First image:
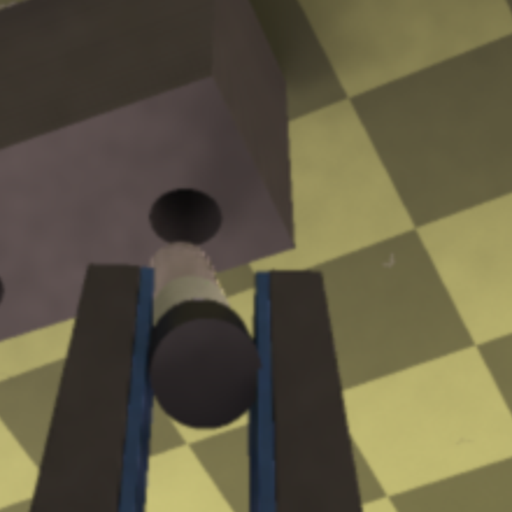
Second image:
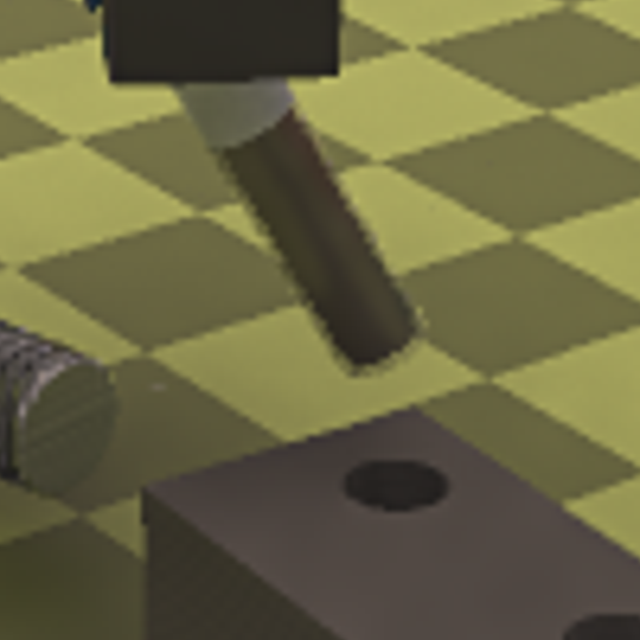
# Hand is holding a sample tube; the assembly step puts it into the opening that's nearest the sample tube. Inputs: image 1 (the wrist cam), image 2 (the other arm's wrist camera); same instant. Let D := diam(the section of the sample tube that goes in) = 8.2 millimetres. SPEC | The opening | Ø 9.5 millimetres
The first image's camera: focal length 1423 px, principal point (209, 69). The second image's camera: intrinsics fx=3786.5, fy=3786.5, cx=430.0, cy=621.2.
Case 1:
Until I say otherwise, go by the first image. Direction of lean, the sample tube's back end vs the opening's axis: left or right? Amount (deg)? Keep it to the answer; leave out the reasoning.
3° right
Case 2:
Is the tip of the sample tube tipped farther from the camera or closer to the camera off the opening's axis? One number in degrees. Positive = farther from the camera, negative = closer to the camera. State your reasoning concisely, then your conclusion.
Tip at (179, 274)
30 mm back along its center line: (193, 327)
If it were straight, that would be at (169, 458)
The difference has a component of 105.7 px closer to the camera
At about 7.28 px/mm, that's 105.7 / 7.28 = 14.5 mm
Its back end leans asin(14.5 / 30) = 29° that way, so its tip points farther from the camera
So: +29
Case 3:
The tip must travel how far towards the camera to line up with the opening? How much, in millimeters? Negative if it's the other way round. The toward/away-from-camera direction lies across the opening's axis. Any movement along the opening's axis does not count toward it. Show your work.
The first image: tip at (179, 274), opening at (185, 217)
The second image: tip at (386, 351), opening at (395, 484)
Let g be the gap along the axis, d the offset away from the first image's camera, and s the offset to the right in the first image
s ≈ -0.4 mm
In the first image it looks 6.9 mm out along the axis: 0.6 g + 0.8 d = 6.9
In the second image it looks 11.2 mm out along the axis: 0.88 g + 0.08 d + 0.47 s = 11.2
Solving: g = 13.0 mm, d = -1.2 mm
So: -1.2
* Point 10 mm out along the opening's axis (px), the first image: (183, 266)
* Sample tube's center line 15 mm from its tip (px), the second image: (301, 208)
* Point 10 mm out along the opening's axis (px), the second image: (398, 381)
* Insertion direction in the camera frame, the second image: [-0.03, 0.86, 0.50]
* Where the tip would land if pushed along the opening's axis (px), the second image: (382, 487)
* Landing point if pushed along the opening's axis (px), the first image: (183, 210)
